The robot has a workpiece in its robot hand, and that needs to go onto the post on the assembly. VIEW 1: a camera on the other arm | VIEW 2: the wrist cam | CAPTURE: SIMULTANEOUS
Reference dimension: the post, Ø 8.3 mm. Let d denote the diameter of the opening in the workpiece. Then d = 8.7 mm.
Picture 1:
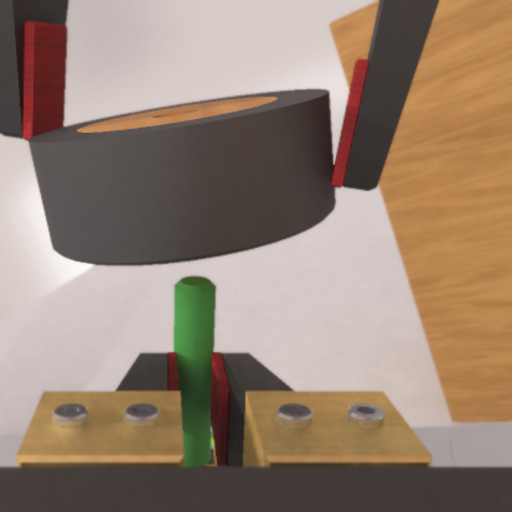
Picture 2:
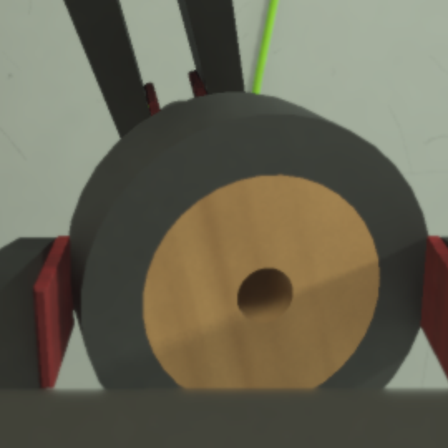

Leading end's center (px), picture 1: (191, 222)
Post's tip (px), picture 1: (195, 280)
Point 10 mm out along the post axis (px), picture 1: (196, 231)
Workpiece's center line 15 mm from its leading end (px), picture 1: (180, 142)
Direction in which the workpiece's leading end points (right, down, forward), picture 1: [0.15, 0.91, 0.38]
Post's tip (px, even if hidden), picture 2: (213, 225)
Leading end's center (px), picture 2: (227, 251)
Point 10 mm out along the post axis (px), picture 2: (220, 244)
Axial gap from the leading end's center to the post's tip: 11.5 mm
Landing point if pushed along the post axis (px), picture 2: (219, 228)
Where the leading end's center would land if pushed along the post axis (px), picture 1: (190, 279)

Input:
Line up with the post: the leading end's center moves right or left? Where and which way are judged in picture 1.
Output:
Right

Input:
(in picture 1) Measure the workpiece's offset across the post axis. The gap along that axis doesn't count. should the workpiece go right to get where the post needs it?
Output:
yes

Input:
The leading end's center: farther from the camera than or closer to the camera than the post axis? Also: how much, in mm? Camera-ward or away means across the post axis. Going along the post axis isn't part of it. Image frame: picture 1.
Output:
0.8 mm farther

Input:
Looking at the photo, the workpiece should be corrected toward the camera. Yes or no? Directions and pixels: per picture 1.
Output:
Yes

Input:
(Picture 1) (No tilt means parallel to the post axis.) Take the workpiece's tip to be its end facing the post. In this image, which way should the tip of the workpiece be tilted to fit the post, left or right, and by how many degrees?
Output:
Left, 9 degrees

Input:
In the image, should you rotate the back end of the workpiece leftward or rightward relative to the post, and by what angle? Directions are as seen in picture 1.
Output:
Rightward, 9°
